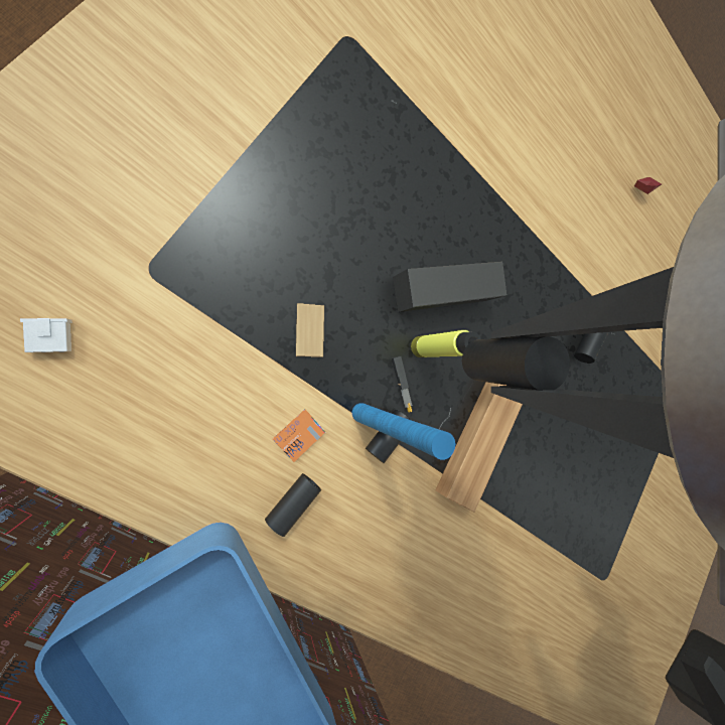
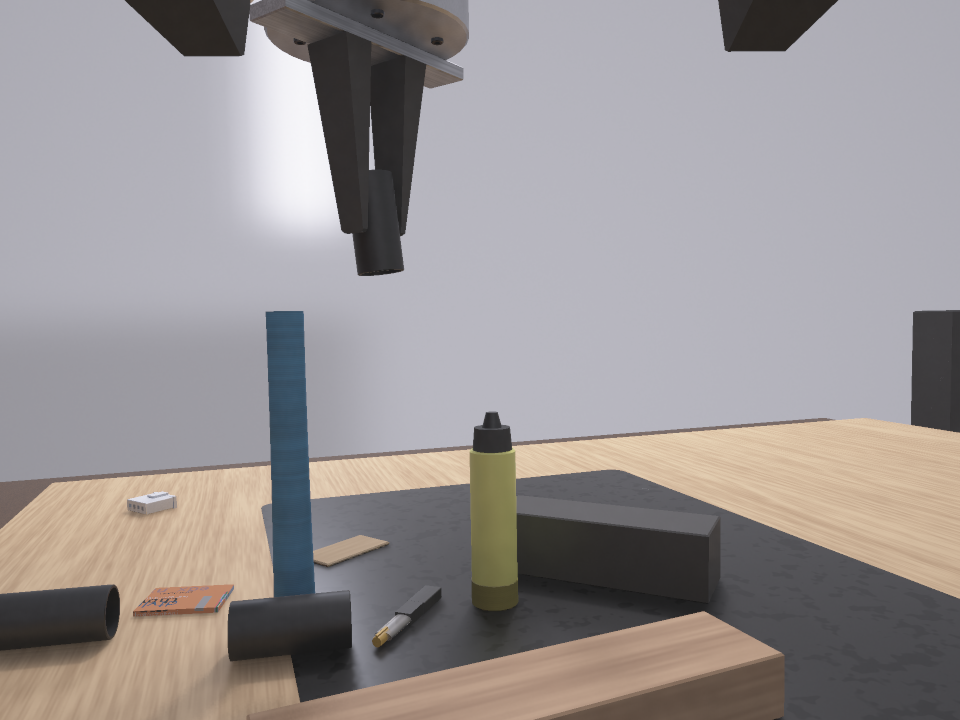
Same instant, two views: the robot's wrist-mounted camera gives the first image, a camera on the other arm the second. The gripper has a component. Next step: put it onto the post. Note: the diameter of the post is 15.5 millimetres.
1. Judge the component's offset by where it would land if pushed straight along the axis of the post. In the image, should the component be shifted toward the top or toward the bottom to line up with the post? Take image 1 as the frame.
Toward the top

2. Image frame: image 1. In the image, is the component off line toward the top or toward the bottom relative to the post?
Toward the bottom

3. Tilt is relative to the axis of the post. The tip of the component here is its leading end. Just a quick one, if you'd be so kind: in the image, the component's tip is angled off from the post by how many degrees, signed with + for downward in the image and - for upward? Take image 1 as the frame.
-2°

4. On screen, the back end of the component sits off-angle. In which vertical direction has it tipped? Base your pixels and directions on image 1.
Down

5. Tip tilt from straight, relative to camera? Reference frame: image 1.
6° away from the camera.

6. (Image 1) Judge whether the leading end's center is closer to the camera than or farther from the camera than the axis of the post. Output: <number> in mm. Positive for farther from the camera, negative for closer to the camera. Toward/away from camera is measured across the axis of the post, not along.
-45.5

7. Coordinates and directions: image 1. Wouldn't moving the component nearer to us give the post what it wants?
No

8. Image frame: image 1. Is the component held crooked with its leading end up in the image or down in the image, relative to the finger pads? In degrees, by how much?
3° up
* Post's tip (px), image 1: [478, 341]
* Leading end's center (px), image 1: [479, 360]
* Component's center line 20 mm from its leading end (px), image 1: [509, 361]
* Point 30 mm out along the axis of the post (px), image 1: [514, 338]
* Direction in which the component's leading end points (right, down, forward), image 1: [-0.26, -0.04, 0.97]
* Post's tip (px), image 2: [491, 412]
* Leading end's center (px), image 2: [381, 272]
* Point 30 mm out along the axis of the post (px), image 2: [490, 334]
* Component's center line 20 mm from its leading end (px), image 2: [374, 223]
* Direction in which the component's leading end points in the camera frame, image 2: [0.12, 0.99, 0.04]
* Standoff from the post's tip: 55.3 mm
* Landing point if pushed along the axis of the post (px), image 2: [384, 408]
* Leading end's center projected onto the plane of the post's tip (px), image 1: [418, 360]

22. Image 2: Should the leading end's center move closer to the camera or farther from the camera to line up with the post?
Closer

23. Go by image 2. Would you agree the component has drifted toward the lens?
No
